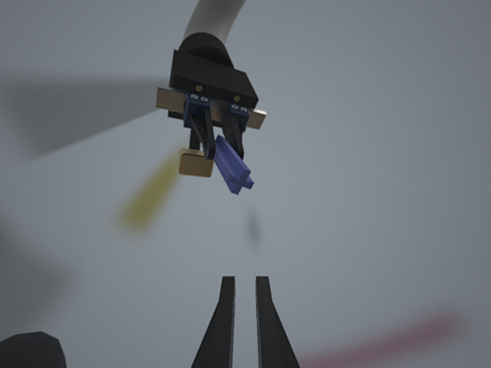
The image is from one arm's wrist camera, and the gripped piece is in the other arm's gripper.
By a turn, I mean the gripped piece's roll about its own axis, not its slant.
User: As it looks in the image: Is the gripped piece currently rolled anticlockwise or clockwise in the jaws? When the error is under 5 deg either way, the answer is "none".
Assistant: Clockwise
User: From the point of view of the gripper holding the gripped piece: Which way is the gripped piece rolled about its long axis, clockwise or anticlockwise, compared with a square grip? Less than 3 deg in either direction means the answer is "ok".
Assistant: Anticlockwise
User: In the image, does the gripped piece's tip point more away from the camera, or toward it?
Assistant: Toward
